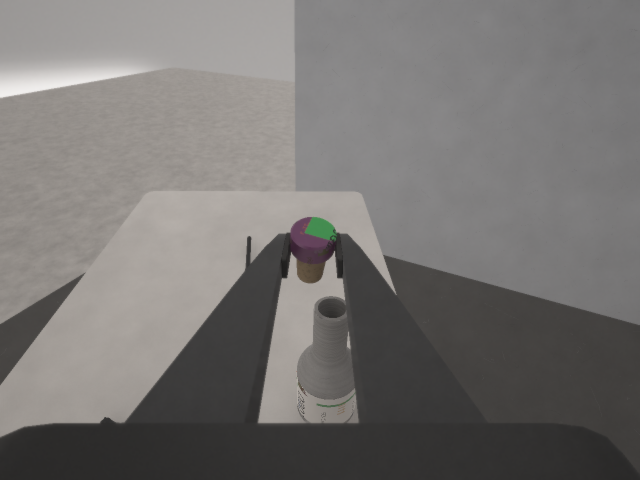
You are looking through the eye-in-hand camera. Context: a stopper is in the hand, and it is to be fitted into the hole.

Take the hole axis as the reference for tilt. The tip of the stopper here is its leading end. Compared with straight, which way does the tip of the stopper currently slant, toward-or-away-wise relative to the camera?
Away from the camera
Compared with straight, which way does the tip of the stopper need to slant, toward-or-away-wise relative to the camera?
Toward the camera
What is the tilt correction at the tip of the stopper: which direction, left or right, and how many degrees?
Right, 3°
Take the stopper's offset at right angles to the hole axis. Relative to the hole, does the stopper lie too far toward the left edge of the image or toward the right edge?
It lies too far toward the left edge.
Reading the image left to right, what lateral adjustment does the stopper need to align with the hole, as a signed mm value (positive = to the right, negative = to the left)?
+13.5 mm
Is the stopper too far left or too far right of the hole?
left
